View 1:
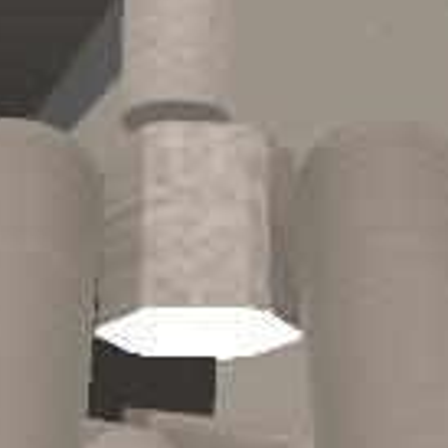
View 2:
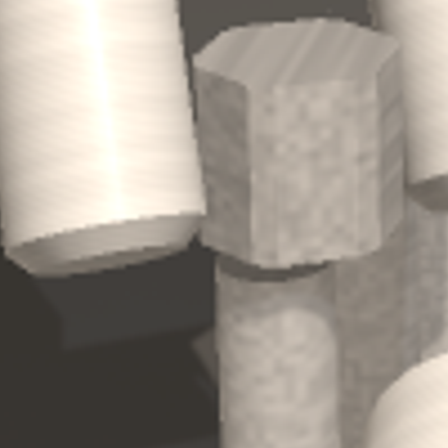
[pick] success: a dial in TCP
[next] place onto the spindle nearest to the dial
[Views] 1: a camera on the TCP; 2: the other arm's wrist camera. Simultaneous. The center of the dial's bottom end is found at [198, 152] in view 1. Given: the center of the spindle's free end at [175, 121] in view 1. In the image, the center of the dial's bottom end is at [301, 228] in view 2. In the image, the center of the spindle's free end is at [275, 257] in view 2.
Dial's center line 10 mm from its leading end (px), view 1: [198, 286]
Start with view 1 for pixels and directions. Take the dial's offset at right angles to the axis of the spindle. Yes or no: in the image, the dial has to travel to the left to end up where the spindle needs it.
Yes
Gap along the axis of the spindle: 2 mm
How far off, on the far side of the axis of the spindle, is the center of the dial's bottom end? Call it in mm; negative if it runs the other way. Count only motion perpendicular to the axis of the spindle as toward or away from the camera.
1
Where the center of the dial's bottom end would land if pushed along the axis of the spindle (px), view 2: [302, 257]
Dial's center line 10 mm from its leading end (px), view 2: [298, 95]
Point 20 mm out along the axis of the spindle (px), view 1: [173, 399]
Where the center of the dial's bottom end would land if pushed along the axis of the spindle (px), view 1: [198, 124]
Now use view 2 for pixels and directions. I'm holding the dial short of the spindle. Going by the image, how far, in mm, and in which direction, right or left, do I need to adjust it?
2 mm, left
